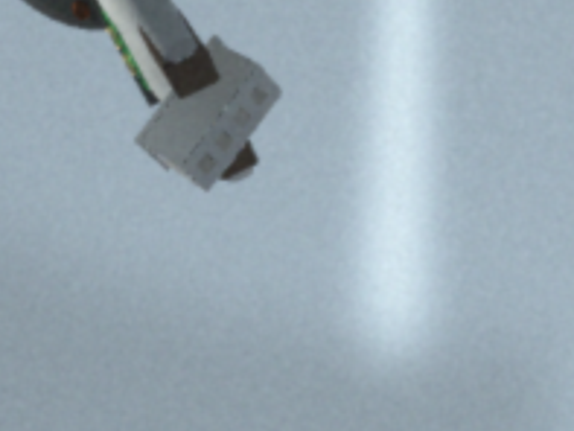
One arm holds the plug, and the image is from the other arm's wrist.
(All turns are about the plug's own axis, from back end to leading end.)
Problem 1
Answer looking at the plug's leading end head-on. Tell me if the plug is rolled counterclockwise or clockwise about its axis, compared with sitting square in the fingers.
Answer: counterclockwise
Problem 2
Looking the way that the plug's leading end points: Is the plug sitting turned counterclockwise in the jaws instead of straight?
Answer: no
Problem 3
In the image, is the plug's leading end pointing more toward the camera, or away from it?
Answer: toward
